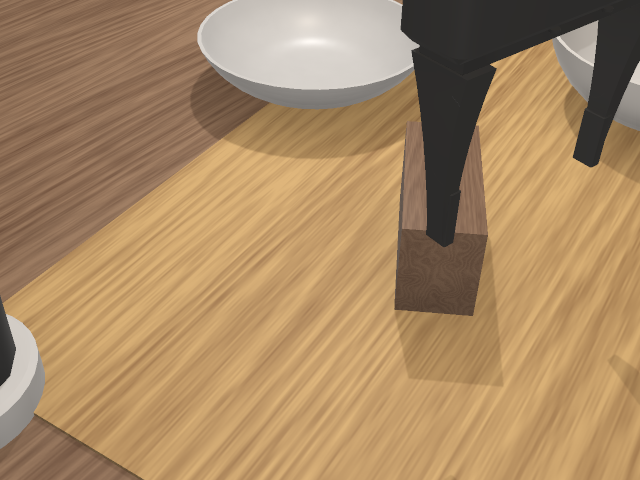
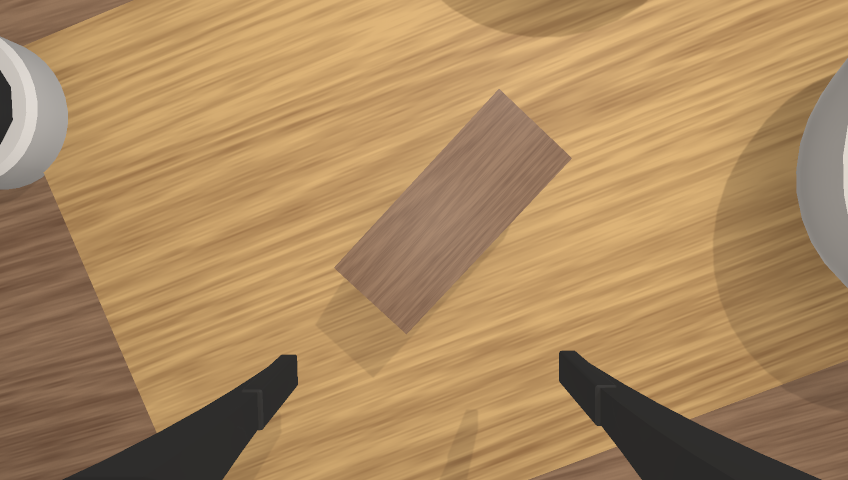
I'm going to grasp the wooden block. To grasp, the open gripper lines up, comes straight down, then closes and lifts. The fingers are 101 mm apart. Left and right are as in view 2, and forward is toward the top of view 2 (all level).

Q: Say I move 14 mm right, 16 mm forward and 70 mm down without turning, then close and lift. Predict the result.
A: It slips out as the fingers close.

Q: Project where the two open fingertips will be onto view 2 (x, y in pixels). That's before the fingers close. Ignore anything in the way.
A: (365, 294) and (539, 291)

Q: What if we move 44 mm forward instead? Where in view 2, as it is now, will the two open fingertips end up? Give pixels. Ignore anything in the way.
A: (296, 256) and (560, 252)

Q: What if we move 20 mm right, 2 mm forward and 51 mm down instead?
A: (369, 327) and (561, 325)
